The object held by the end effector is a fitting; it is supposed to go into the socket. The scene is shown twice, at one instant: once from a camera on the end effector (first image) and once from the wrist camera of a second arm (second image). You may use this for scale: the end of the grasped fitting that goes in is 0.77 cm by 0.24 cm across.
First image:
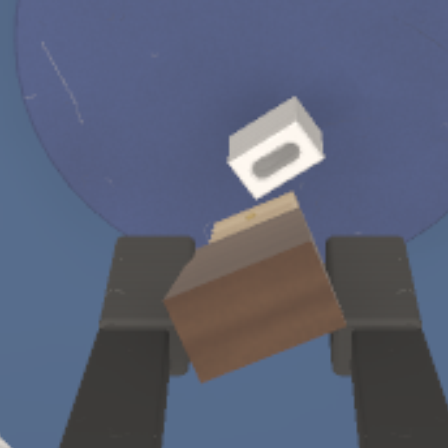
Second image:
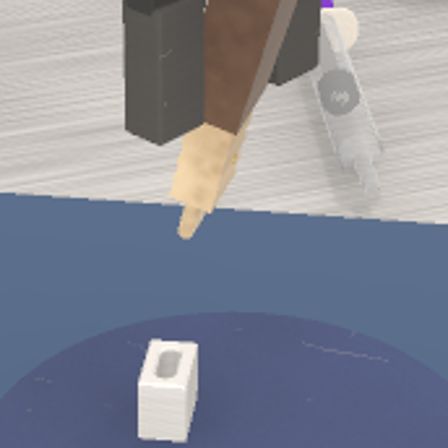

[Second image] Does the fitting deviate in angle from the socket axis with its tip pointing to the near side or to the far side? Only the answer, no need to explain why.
far side
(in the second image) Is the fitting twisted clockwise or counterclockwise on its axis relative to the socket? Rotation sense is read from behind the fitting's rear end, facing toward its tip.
clockwise
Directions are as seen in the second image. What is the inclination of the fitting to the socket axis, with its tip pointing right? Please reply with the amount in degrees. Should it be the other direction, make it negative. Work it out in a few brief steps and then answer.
Tip at [190, 226]
30 mm back along its center line: [235, 67]
If it were straight, that would be at [190, 45]
The difference has a component of 44.4 px right
At about 6.92 px/mm, that's 44.4 / 6.92 = 6.4 mm
Its rear end leans asin(6.4 / 30) = 12° that way, so its tip points left
So: -12
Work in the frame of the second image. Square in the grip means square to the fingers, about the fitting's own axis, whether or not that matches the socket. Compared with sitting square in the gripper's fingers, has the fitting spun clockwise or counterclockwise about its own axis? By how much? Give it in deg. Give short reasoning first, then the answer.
Across its tip, its midline runs from [184, 223] to [196, 228]
Square in the fingers, that would run from [185, 222] to [194, 230]
So it's rolled about 23° counterclockwise
So: counterclockwise, 23°
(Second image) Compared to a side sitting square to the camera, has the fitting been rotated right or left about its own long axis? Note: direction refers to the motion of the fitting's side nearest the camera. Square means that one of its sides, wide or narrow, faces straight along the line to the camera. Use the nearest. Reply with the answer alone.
left
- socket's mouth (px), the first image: [276, 162]
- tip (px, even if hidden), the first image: [264, 218]
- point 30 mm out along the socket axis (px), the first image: [278, 251]
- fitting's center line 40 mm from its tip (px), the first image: [257, 291]
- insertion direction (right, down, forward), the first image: [0.00, -0.52, 0.86]
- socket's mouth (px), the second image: [167, 362]
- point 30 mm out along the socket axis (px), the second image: [166, 201]
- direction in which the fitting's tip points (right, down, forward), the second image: [-0.20, 0.65, 0.73]
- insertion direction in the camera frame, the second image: [0.01, 0.78, 0.62]
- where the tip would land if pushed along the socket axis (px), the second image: [190, 364]
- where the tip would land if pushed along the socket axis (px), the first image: [264, 143]
